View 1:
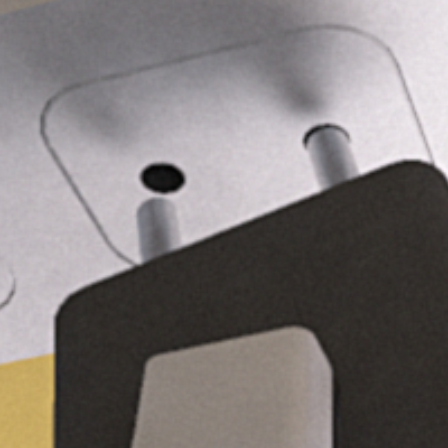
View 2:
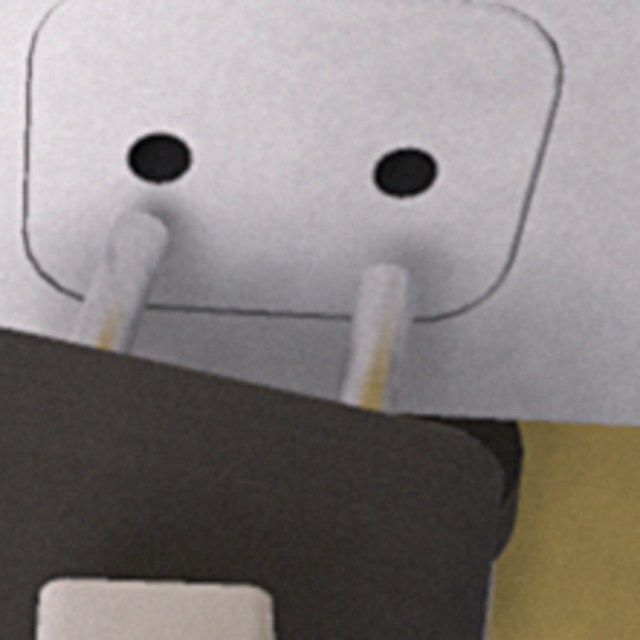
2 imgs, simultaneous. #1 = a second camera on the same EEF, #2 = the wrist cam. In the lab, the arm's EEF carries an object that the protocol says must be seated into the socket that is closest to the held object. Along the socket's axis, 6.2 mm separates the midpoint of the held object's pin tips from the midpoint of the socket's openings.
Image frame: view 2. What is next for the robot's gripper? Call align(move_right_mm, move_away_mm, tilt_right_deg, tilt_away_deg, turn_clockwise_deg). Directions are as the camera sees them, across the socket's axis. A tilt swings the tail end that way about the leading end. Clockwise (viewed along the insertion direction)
align(1.9, -3.2, 14, -5, 1)
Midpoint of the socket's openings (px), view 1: (243, 159)
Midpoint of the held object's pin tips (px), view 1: (241, 177)
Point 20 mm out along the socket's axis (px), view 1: (234, 306)
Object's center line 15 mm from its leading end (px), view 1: (262, 266)
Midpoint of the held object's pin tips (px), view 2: (264, 252)
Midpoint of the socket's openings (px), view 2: (282, 166)
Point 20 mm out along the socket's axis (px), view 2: (299, 350)
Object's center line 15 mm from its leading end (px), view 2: (221, 410)
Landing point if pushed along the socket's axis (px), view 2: (260, 199)
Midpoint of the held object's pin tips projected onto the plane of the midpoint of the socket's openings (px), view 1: (244, 135)
